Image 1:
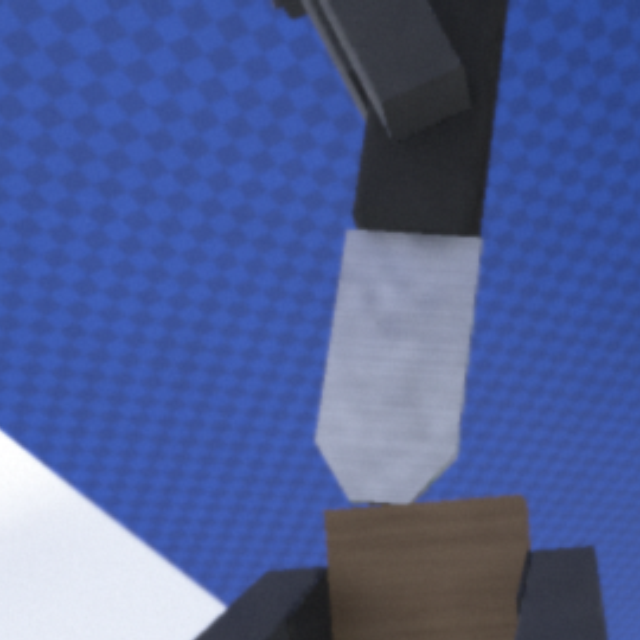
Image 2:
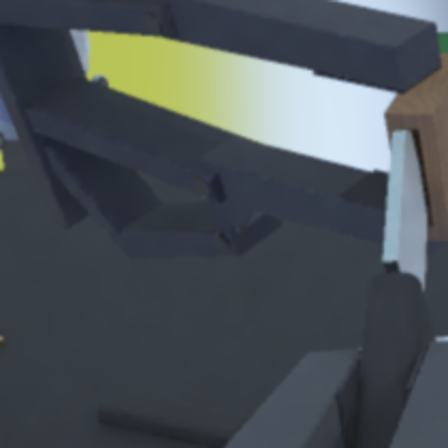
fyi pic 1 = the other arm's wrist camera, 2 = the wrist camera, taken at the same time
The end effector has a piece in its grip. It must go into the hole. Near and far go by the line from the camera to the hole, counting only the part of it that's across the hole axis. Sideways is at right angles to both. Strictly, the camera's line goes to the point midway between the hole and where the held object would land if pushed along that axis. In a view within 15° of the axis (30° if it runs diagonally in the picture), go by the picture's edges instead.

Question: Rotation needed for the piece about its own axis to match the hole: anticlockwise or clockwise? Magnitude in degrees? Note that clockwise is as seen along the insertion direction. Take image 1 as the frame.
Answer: 1.6 degrees clockwise
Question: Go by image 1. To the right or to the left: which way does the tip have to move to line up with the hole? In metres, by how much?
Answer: 0.0066 m right
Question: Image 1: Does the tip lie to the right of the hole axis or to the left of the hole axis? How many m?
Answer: 0.0066 m left
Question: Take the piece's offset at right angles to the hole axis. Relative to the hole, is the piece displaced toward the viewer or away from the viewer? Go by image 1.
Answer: Away from the viewer
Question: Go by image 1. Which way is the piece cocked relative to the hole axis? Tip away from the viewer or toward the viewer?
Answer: Toward
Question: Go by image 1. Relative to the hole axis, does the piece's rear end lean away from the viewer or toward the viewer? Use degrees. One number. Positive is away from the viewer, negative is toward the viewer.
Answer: 12.2
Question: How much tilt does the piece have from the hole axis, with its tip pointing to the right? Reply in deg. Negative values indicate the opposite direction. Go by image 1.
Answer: -10.8
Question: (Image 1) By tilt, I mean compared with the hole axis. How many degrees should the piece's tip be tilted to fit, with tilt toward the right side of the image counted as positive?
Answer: 10.8°
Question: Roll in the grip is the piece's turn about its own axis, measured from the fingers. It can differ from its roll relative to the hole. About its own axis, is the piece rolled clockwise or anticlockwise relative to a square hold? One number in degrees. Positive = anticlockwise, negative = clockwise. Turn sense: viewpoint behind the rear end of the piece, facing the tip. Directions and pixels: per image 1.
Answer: 1.6
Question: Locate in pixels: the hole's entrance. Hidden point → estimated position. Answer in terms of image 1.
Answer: (428, 506)
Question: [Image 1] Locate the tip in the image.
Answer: (379, 503)
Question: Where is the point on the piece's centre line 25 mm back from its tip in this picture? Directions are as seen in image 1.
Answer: (401, 338)
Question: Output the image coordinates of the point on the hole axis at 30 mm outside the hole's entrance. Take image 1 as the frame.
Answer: (412, 288)
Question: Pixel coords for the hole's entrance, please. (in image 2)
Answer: (418, 179)
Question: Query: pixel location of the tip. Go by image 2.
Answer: (411, 149)
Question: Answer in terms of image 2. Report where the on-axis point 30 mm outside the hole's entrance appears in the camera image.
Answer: (367, 269)
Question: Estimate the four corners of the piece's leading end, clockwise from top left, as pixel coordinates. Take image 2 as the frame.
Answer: (404, 131), (410, 130), (419, 167), (413, 167)
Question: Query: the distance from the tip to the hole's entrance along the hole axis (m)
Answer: 0.0009
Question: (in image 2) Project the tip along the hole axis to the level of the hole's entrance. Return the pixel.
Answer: (413, 147)
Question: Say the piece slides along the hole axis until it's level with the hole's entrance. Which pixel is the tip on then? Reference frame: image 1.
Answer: (379, 510)
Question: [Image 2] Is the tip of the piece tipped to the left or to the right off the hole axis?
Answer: Left
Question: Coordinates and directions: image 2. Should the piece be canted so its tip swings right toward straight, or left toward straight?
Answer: Right
